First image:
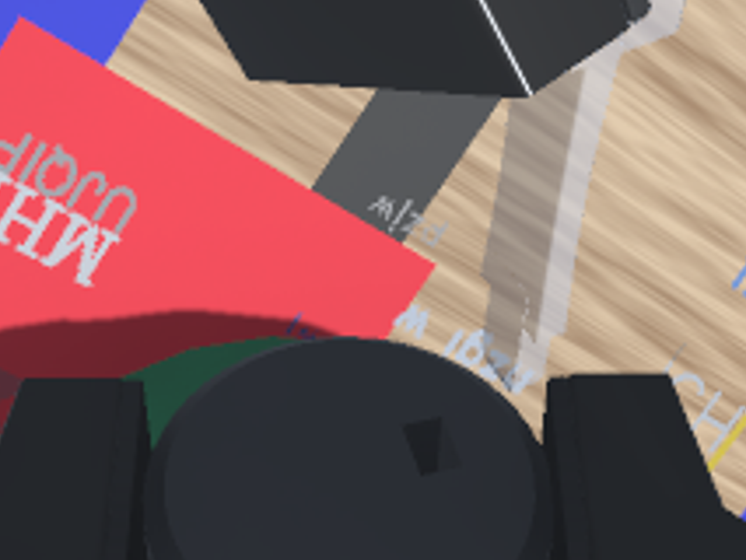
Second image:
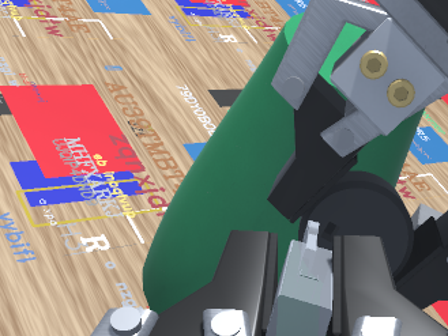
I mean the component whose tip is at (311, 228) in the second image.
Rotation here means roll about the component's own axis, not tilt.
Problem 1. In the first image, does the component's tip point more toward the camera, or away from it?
away

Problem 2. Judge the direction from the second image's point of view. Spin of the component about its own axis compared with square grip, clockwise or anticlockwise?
clockwise

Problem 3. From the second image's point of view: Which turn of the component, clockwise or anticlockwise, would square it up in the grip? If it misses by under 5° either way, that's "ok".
anticlockwise

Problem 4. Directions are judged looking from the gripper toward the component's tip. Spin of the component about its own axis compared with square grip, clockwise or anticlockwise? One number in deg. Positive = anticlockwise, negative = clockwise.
-14

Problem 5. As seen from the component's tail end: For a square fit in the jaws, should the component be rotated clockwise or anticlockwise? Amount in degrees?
14° anticlockwise
